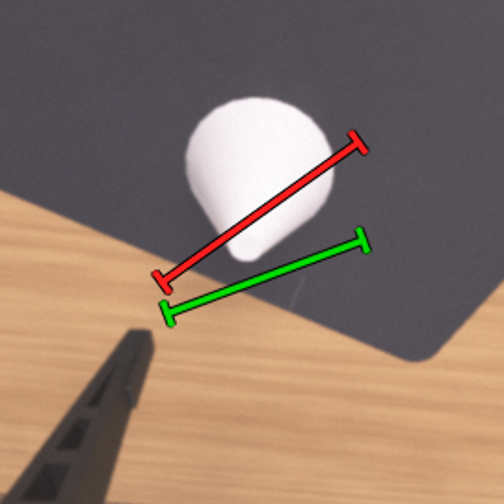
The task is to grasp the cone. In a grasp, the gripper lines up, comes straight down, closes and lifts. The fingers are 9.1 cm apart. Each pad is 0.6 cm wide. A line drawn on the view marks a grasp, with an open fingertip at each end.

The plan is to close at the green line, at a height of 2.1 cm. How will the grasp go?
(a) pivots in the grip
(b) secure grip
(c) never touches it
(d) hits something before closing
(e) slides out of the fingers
c
